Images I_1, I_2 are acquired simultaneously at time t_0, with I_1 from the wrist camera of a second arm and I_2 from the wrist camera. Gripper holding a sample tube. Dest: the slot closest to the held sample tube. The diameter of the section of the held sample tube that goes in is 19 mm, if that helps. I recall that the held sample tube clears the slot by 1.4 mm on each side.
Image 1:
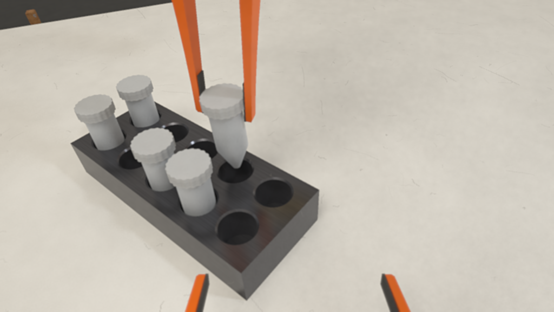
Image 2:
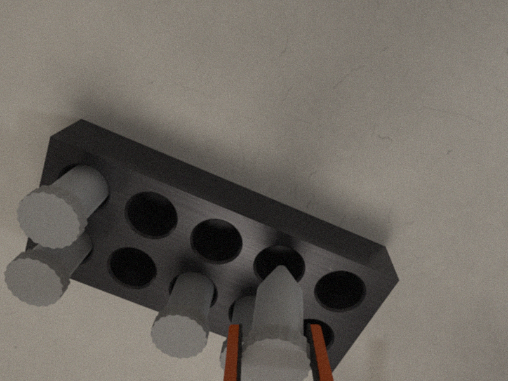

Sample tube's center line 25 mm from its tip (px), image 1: (230, 135)
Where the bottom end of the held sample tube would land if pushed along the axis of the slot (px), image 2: (281, 265)
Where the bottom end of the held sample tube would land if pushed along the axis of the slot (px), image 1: (237, 168)
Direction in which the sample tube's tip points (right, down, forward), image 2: [0.10, -0.44, 0.89]
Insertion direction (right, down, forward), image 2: [0.07, -0.41, 0.91]
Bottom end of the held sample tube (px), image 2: (281, 269)
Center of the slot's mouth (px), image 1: (235, 169)
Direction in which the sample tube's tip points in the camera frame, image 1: [0.07, 0.72, 0.69]
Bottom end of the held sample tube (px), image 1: (236, 165)
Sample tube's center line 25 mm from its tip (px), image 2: (278, 308)
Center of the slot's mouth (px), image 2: (279, 267)

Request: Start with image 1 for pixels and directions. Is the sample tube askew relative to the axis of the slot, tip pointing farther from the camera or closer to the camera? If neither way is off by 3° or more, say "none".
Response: none
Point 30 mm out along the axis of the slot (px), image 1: (229, 132)
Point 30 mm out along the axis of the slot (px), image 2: (277, 312)

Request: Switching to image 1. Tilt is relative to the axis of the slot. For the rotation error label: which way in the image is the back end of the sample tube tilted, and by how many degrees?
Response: Left, 2°

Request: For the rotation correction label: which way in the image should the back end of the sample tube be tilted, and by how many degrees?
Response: Right, 2°
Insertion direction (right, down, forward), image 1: [0.04, 0.73, 0.68]
